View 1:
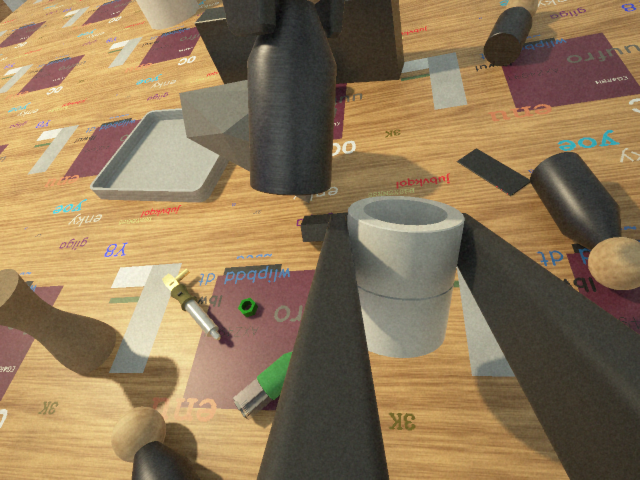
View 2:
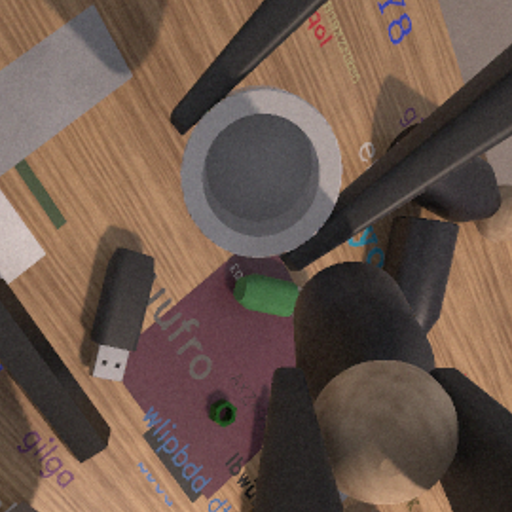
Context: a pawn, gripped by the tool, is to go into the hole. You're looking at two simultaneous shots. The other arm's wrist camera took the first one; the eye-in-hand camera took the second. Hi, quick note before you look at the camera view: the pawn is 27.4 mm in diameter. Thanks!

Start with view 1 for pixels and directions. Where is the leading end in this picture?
(290, 186)
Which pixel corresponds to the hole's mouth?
(404, 211)
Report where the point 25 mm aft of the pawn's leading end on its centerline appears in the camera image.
(291, 109)
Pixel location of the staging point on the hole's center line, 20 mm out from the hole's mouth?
(410, 151)
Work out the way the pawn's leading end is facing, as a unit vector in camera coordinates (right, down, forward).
[-0.04, 0.94, 0.34]
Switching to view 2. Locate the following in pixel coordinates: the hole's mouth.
(260, 177)
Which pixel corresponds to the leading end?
(348, 315)
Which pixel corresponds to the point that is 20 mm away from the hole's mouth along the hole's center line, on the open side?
(262, 189)
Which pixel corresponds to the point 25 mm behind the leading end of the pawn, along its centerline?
(358, 350)
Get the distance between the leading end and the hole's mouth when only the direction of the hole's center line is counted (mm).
7
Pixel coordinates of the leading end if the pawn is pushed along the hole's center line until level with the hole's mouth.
(345, 307)
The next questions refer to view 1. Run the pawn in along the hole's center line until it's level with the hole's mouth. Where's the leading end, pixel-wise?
(291, 206)
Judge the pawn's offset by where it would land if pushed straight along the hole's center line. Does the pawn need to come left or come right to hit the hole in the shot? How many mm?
Right, 39 mm
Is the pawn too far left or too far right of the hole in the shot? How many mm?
Left, 39 mm
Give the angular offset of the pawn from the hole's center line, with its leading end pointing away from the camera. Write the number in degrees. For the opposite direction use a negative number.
-2.2
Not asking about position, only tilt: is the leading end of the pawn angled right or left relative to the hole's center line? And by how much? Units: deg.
1.1° left
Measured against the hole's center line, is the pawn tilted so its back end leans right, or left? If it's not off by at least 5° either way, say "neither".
neither
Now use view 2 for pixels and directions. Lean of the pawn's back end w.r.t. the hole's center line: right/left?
Left
